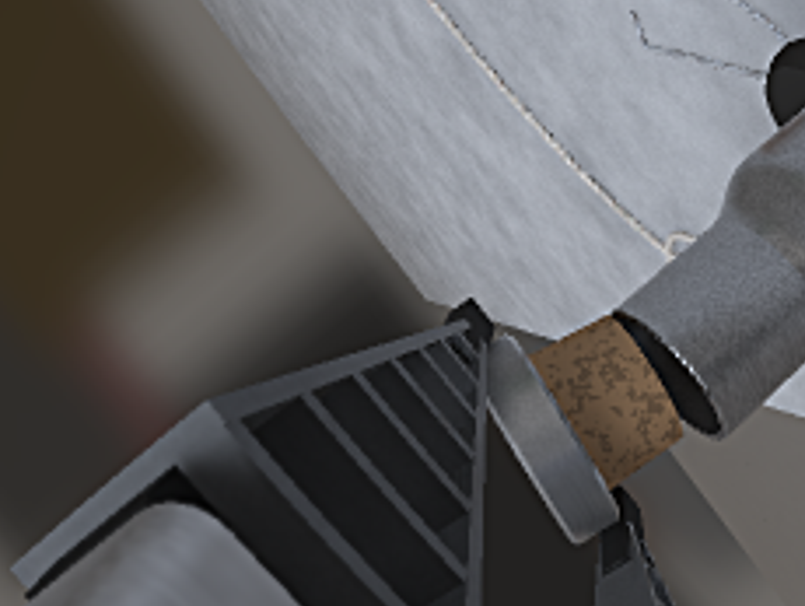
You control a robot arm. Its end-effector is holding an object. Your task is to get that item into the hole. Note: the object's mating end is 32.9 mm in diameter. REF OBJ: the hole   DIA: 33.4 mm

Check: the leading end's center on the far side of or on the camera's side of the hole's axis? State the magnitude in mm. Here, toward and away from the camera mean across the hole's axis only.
Unclear from this view: somewhere between 6.0 mm to the camera's side and 7.0 mm to the far side. A closer look or another angle would help.
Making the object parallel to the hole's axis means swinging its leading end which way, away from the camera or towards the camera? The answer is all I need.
away
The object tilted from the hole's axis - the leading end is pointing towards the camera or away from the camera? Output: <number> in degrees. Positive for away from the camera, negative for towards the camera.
-4
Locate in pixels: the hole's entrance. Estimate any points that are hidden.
(666, 377)
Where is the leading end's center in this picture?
(643, 377)
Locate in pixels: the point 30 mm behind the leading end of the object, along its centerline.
(523, 450)
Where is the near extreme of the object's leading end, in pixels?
(651, 367)
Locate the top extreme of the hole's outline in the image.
(615, 320)
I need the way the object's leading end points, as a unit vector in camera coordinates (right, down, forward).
[0.85, -0.51, 0.12]
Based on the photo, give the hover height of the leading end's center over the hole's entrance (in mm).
3.9 mm
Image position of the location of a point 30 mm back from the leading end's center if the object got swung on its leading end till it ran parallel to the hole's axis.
(538, 469)
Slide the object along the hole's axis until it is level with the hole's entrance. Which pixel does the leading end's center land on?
(656, 365)
